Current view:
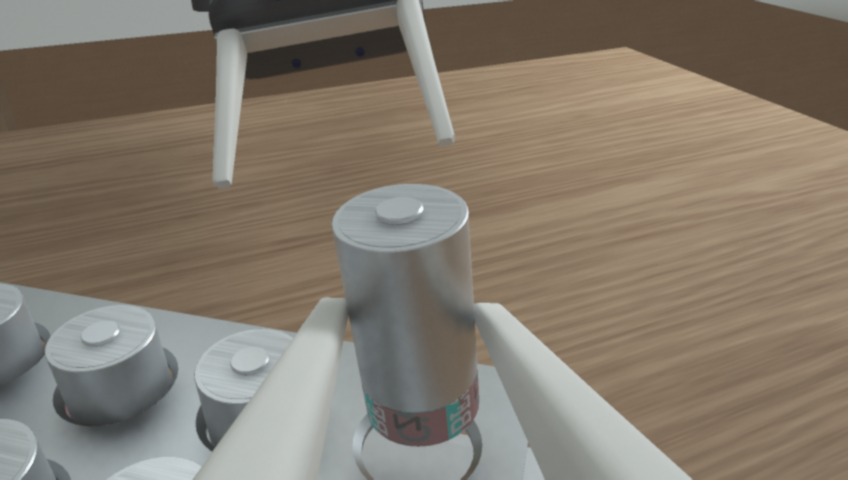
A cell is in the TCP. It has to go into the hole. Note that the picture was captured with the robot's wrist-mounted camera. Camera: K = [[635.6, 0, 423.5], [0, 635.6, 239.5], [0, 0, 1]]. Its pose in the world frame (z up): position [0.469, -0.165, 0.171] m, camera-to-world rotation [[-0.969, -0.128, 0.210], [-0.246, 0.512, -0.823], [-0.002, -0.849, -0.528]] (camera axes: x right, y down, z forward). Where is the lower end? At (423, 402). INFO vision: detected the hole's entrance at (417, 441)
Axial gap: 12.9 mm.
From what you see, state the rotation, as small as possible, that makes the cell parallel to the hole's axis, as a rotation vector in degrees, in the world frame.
[1, -5, 0]

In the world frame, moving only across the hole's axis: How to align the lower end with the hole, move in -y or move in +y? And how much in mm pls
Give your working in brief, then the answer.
Move right ≈ -1.4 mm, along [-0.97, -0.26, 0.00]
Move away from the camera ≈ -0.2 mm, along [0.26, -0.97, 0.00]
y: -1.4 × -0.26 + -0.2 × -0.97 = 0.6 mm
Answer: 0.6 mm +y

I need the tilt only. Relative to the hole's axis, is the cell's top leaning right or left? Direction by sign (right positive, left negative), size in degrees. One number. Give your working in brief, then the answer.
Lower end at (423, 402)
50 mm back along its center line: (399, 213)
If it were straight, that would be at (422, 213)
The difference has a component of 22.8 px left
At about 5.29 px/mm, that's 22.8 / 5.29 = 4.3 mm
Its top leans asin(4.3 / 50) = 5° that way, so its lower end points right
Answer: -5

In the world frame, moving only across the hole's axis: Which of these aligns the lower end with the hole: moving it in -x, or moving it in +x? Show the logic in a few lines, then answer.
Move right ≈ -1.4 mm, along [-0.97, -0.26, 0.00]
Move away from the camera ≈ -0.2 mm, along [0.26, -0.97, 0.00]
x: -1.4 × -0.97 + -0.2 × 0.26 = 1.3 mm
Answer: +x
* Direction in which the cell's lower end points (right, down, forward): [0.09, 0.85, 0.52]
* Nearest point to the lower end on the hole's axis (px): (417, 403)
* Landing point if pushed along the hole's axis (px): (423, 441)
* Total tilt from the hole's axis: 5°
